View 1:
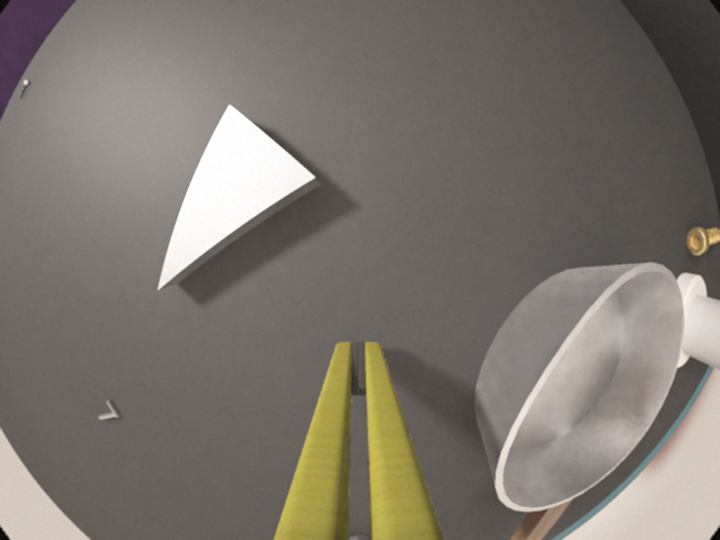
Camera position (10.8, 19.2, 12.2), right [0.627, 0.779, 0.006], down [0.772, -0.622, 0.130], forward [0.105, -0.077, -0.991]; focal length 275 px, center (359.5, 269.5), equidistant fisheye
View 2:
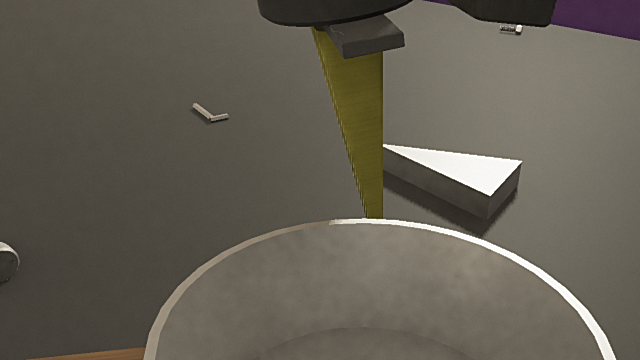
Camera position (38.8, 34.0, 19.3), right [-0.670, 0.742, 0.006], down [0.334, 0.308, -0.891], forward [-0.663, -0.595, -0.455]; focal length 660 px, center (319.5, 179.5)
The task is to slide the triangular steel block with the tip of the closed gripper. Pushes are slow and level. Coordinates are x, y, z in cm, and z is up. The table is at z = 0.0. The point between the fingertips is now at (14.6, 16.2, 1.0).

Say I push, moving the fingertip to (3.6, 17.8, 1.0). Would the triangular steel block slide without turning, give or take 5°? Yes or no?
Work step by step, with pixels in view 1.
The push goes from (358, 345) to (232, 133).
In view 1, it goes mostly up.
The center of mass is at (231, 193).
The push's line passes right of the center of mass.
Pushing up, right of the center of mass, turns it counterclockwise.
Answer: No

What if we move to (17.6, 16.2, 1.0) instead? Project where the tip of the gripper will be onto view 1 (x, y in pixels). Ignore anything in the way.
(398, 389)

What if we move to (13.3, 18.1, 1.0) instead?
(376, 297)

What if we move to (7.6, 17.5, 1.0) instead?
(278, 201)

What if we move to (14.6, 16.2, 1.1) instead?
(358, 346)

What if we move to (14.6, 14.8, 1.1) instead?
(333, 364)
